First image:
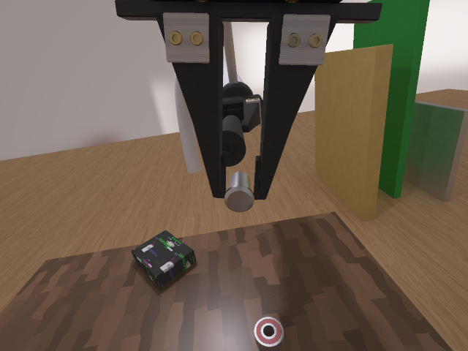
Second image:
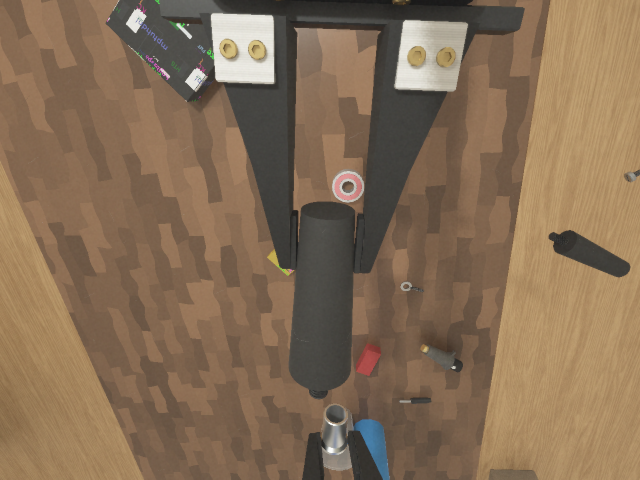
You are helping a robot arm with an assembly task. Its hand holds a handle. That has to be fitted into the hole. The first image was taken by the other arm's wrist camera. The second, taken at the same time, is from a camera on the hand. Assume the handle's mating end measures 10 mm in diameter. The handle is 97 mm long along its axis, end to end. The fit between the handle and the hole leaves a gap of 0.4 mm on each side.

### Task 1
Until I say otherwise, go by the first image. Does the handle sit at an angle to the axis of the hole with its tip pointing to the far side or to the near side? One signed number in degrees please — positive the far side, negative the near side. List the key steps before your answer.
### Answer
Tip at (225, 157)
50 mm back along its center line: (229, 137)
If it were straight, that would be at (229, 137)
The difference has a component of 0.0 px to the near side
At about 1.07 px/mm, that's 0.0 / 1.07 = 0.0 mm
Its rear end leans asin(0.0 / 50) = 0° that way
Answer: 0
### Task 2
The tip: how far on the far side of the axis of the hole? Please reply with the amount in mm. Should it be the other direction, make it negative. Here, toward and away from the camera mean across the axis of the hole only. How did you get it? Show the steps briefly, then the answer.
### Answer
The first image: tip at (225, 157), hole at (239, 181)
The second image: tip at (318, 391), hole at (335, 413)
Let g be the gap along the axis, d the offset away from the first image's camera, and s the offset to the right in the first image
s ≈ -11.5 mm
In the first image it looks 16.5 mm out along the axis: 0.45 g - 0.89 d - 0.07 s = 16.5
In the second image it looks 8.7 mm out along the axis: 0.61 g + 0.76 d + 0.22 s = 8.7
Solving: g = 24.8 mm, d = -5.1 mm
Answer: -5.1
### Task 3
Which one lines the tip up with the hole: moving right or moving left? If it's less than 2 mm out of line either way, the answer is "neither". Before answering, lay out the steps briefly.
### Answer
Tip at (225, 157), hole at (239, 181)
Gap along the axis ≈ 24.6 mm
Pushed straight in, it lands at (222, 172)
Its miss has a component of 18.3 px left
Scale that way ≈ 1.59 px/mm
Offset = 18.3 / 1.59 = 11.5 mm
Answer: right
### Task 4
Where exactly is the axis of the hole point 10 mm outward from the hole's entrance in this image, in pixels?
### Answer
(240, 174)
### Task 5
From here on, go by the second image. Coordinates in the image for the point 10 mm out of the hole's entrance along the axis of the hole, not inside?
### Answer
(336, 400)
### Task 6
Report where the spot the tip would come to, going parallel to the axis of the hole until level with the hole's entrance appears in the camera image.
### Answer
(316, 424)
